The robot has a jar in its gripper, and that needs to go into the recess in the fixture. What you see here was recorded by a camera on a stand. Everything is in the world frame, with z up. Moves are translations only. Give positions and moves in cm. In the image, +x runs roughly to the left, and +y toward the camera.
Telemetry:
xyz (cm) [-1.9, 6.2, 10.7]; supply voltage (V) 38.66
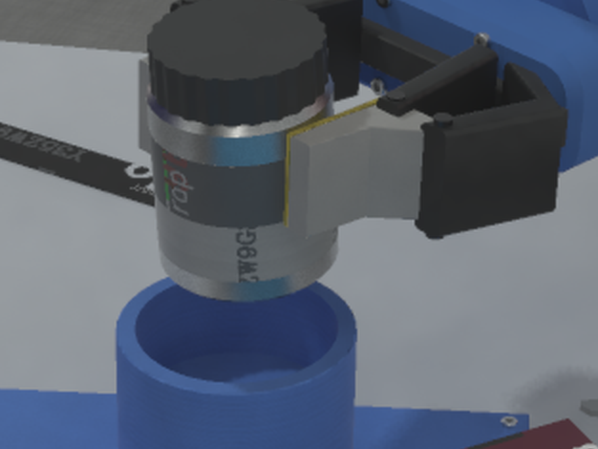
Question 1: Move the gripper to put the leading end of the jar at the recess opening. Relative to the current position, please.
[0.3, -0.4, -2.2]

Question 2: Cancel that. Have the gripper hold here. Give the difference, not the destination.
[0.0, 0.0, 0.0]
